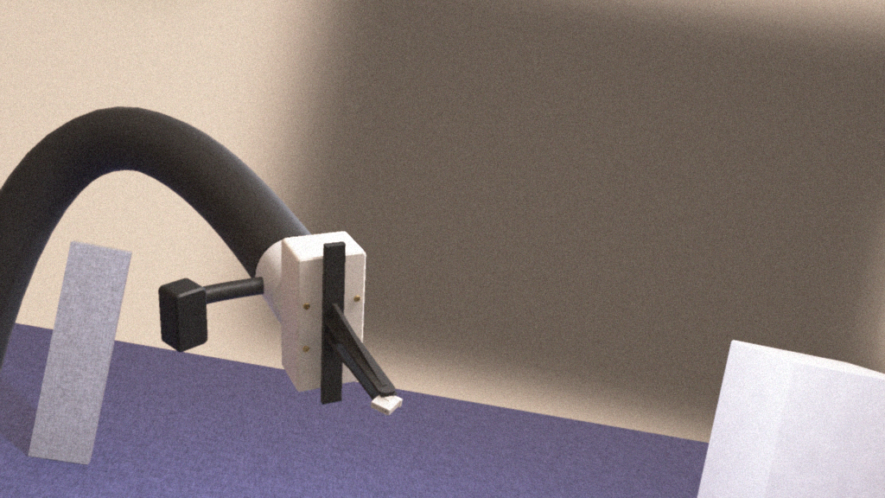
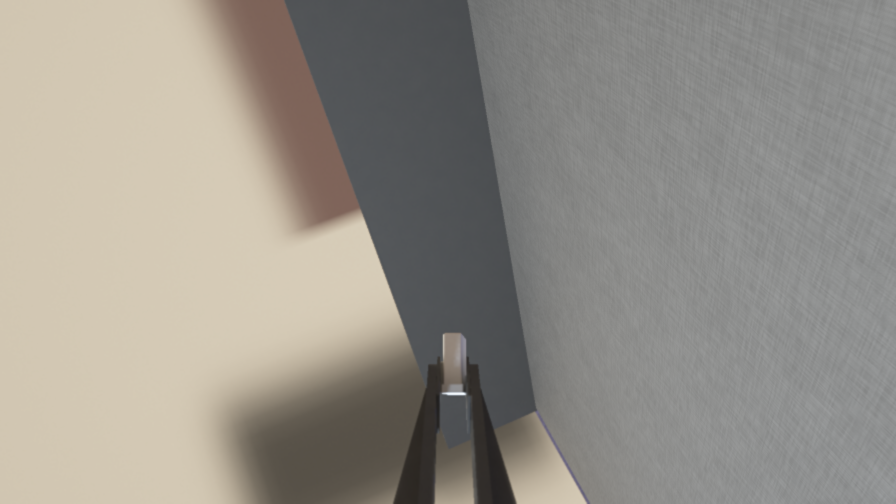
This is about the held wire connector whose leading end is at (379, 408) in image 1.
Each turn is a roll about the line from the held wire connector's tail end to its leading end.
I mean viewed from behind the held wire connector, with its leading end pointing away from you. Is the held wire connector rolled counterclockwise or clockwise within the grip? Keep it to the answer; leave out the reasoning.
counterclockwise
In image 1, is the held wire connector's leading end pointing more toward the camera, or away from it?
toward
